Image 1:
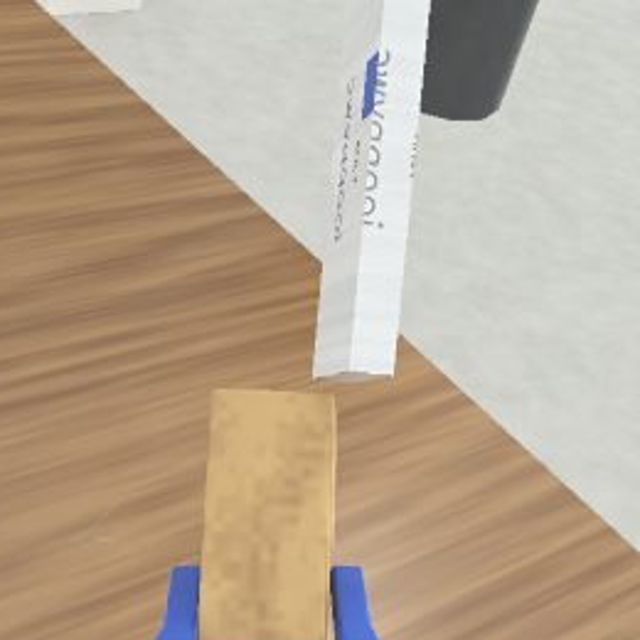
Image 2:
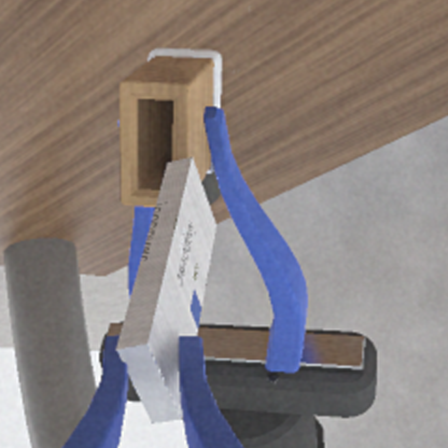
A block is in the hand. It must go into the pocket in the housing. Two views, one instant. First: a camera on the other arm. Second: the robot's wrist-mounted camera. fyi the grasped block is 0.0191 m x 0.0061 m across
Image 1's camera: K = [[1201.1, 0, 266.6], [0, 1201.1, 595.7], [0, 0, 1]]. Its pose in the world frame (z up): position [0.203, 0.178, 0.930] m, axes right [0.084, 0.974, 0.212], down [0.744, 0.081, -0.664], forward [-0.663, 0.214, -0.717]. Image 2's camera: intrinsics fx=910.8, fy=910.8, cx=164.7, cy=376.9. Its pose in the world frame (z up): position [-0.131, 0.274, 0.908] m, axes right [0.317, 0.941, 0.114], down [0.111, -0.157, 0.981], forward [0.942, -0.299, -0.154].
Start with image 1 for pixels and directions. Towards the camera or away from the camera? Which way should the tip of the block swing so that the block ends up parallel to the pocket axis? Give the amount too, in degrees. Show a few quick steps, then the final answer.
Tip at (350, 377)
30 mm back along its center line: (371, 155)
If it were straight, that would be at (359, 174)
The difference has a component of 26.3 px towards the camera
At about 3.6 px/mm, that's 26.3 / 3.6 = 7.3 mm
Its tail end leans asin(7.3 / 30) = 14° that way, so its tip points away from the camera
=> Towards, 14°
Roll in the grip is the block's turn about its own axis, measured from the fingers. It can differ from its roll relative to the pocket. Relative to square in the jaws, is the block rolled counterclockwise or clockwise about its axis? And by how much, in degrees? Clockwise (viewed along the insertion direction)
Counterclockwise, 20°
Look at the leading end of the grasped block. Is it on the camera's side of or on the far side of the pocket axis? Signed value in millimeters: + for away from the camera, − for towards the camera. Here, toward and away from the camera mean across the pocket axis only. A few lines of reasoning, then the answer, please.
Image 1: tip at (350, 377), pocket at (278, 421)
Image 2: tip at (192, 194), pocket at (153, 147)
Let g be the gap along the axis, d the offset away from image 1's camera, and s the offset to the right in image 1
s ≈ 9.9 mm
In image 1 it looks 6.5 mm out along the axis: 0.96 g - 0.28 d + 0.01 s = 6.5
In image 2 it looks 14.2 mm across the axis (right is positive): -0.67 d + 0.74 s = 14.2
Solving: g = 3.7 mm, d = -10.3 mm
=> -10.3
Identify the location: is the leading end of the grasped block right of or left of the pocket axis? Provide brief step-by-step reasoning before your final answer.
Tip at (350, 377), pocket at (278, 421)
Gap along the axis ≈ 3.7 mm
Pushed straight in, it lands at (349, 403)
Its miss has a component of 69.5 px right
Scale that way ≈ 7.02 px/mm
Offset = 69.5 / 7.02 = 9.9 mm
=> Right
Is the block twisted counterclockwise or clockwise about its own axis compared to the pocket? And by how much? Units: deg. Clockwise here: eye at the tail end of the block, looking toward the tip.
Counterclockwise, 17°
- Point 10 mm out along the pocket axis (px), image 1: (282, 356)
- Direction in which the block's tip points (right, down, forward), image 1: [-0.09, 0.99, 0.10]
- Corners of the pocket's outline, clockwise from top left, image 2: (135, 99), (172, 101), (170, 193), (136, 190)
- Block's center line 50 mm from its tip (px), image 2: (163, 325)
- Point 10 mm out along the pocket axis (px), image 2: (144, 158)
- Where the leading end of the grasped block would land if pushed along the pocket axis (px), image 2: (195, 190)
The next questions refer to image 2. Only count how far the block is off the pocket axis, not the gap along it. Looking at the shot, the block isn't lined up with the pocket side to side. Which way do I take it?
Left
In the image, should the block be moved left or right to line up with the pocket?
Left
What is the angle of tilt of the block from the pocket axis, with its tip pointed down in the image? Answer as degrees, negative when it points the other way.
-14
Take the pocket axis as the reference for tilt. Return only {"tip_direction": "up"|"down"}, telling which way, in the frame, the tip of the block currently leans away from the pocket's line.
{"tip_direction": "up"}
